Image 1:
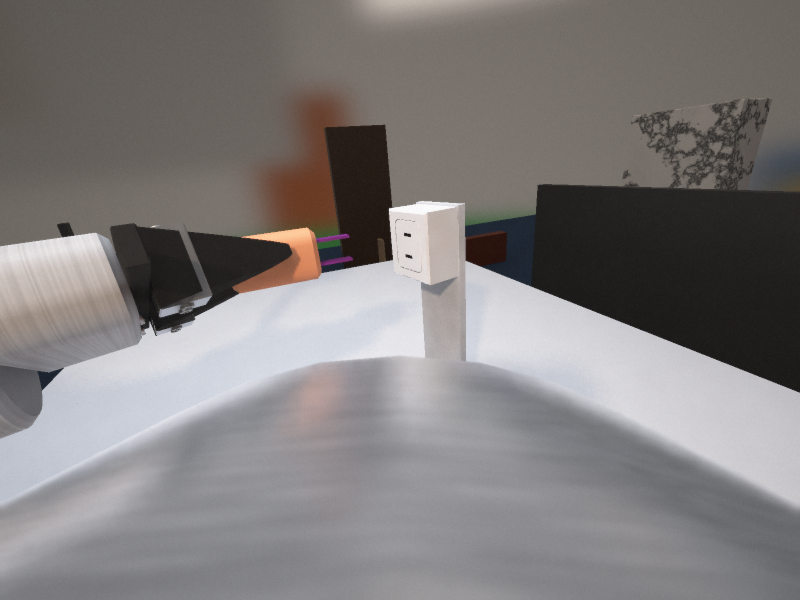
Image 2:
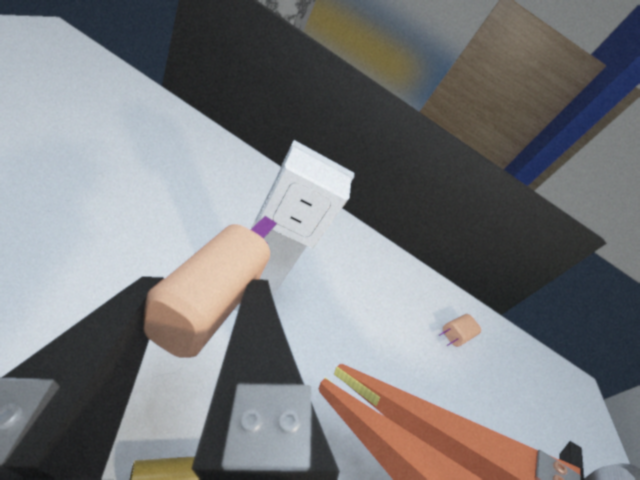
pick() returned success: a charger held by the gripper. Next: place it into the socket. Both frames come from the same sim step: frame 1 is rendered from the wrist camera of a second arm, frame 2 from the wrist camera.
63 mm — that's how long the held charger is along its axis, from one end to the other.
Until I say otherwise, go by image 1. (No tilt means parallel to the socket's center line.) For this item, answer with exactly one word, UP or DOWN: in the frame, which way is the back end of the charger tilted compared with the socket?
UP
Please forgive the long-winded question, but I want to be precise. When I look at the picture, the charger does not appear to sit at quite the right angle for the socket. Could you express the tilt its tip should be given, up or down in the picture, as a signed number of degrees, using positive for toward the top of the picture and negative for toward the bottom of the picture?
+3.0°
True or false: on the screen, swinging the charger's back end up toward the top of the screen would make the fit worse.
True
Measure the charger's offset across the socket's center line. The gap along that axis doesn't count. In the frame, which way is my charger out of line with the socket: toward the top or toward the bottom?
top
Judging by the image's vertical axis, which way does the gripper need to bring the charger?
Down
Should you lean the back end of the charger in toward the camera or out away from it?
toward
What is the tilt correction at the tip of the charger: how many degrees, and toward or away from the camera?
13.7° away from the camera
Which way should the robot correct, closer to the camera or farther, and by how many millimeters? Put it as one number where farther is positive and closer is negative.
-12.0 mm
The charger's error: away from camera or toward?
Away from the camera.
